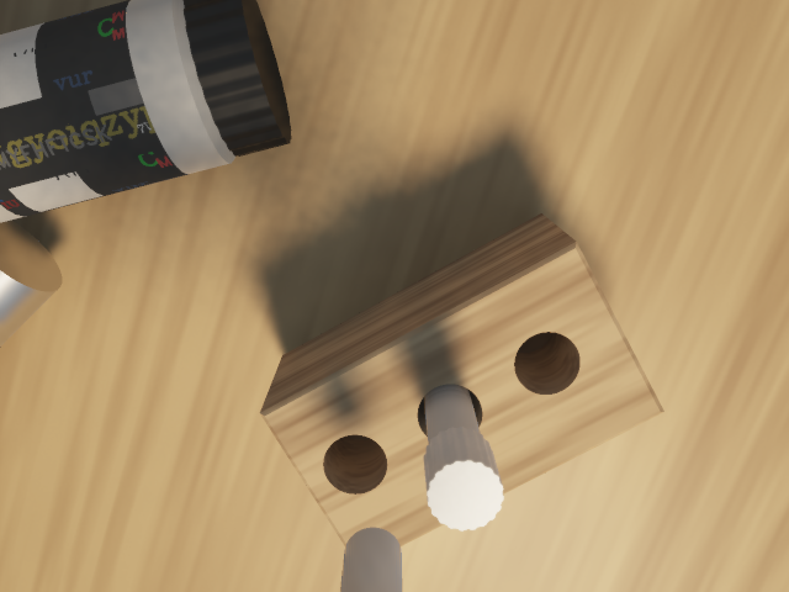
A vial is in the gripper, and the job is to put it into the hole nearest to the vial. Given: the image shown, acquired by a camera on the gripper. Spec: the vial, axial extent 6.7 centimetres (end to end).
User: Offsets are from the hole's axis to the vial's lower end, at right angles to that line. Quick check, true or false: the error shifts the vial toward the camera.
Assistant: False

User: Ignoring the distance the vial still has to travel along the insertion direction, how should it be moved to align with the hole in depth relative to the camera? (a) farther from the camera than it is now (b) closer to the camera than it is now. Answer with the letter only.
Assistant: b

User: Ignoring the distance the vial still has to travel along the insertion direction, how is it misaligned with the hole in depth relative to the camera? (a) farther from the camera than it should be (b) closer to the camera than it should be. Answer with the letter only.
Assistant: a

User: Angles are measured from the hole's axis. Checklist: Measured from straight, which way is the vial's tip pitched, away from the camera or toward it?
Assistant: The tip is pitched 2° away from the camera.

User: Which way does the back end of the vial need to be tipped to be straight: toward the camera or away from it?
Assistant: The back end needs to be tipped away from the camera.

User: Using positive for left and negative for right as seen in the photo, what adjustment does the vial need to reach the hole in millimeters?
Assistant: +5 mm

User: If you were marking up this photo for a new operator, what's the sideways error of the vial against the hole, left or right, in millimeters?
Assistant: Right, 5 mm

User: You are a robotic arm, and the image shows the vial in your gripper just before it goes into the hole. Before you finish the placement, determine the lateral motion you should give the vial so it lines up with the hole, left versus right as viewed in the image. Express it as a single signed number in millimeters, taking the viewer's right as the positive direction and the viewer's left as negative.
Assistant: -5 mm
